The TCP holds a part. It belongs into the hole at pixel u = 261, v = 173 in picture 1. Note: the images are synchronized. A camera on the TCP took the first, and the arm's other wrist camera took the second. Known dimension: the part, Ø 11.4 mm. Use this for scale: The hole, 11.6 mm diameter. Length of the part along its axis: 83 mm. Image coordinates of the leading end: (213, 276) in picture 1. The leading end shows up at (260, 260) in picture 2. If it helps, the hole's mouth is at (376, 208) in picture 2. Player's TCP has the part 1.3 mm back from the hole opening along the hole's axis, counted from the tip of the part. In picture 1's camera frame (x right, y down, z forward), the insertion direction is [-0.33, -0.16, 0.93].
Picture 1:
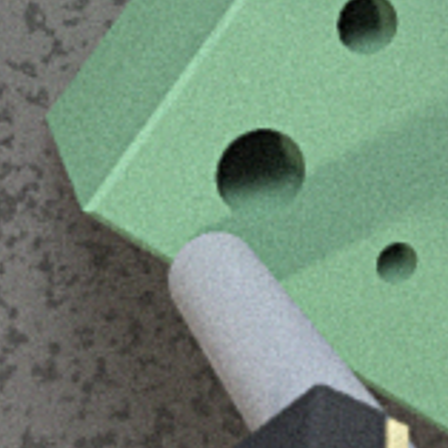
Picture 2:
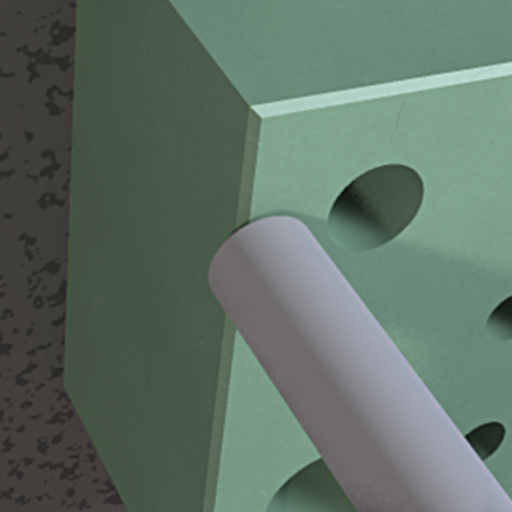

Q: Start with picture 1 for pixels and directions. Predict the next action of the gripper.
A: Tilt the part's rear end 2° left, pivoting on its leading end. Shift the part 6.6 mm right and 12.2 mm toward the top of the picture. Then guide it straight in.
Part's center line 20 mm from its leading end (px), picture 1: (257, 339)
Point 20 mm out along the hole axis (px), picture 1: (305, 224)
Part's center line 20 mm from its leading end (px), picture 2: (354, 393)
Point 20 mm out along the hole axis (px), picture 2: (472, 328)
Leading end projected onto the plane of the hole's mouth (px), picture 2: (255, 252)
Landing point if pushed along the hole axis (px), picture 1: (211, 272)
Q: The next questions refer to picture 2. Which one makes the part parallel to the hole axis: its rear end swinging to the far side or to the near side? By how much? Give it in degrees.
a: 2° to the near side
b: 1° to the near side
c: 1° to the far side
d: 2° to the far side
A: a
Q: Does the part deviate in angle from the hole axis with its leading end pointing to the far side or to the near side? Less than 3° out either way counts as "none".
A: none
